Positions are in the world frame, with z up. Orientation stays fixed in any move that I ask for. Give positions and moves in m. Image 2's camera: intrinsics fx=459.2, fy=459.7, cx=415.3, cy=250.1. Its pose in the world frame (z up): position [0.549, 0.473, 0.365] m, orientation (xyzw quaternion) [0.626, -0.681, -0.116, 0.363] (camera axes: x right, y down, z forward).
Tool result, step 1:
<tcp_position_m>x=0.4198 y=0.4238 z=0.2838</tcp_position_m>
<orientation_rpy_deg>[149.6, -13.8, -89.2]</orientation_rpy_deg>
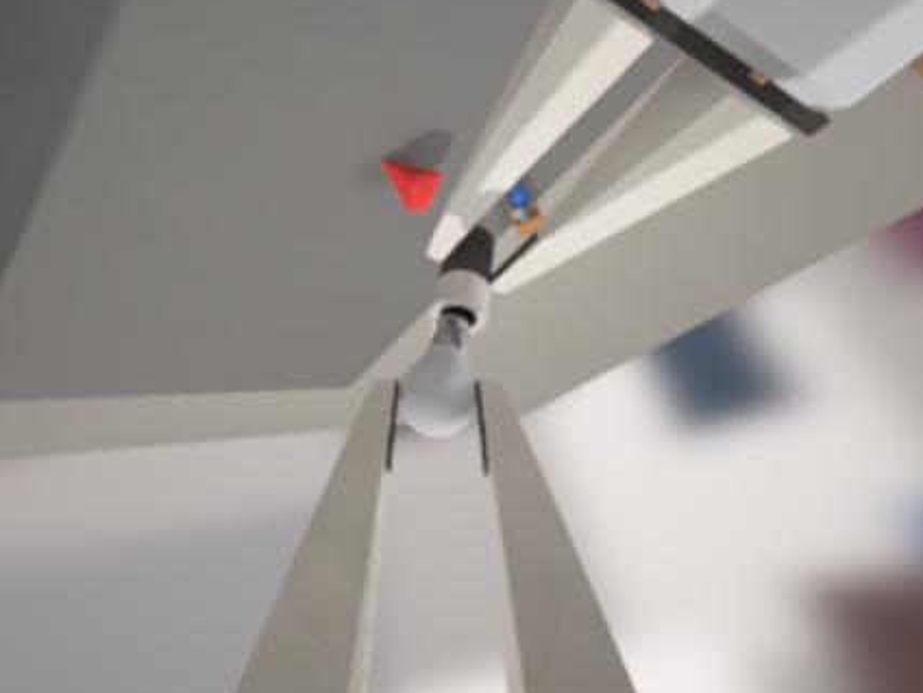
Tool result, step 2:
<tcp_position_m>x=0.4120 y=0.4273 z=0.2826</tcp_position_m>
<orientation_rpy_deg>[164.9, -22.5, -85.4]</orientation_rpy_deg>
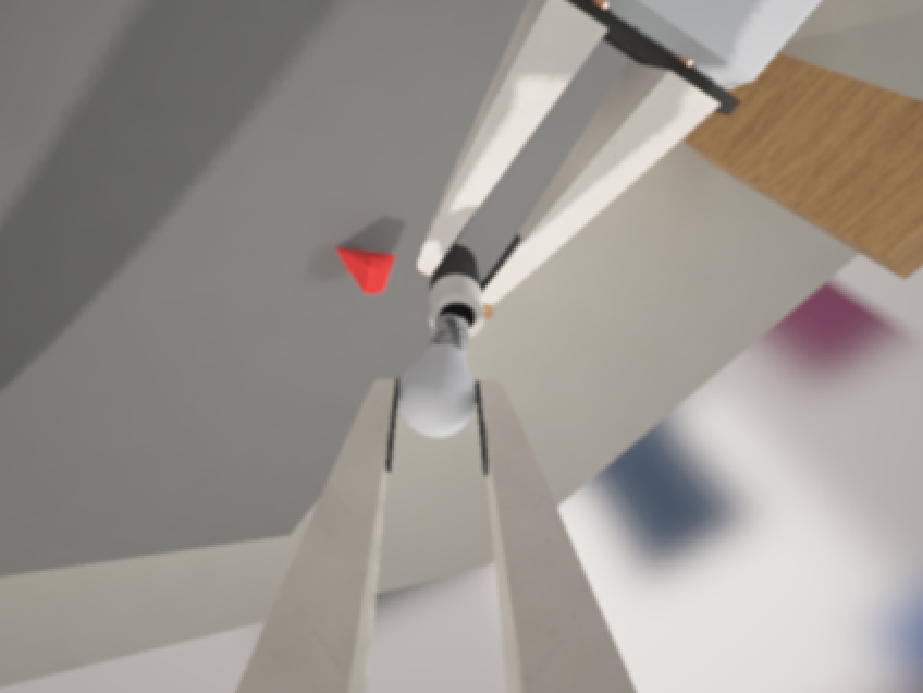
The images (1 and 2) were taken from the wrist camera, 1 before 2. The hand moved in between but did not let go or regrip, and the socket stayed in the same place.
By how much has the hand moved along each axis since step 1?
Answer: x=-0.0078 y=0.0035 z=-0.0012

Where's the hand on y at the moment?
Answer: 0.4273 m
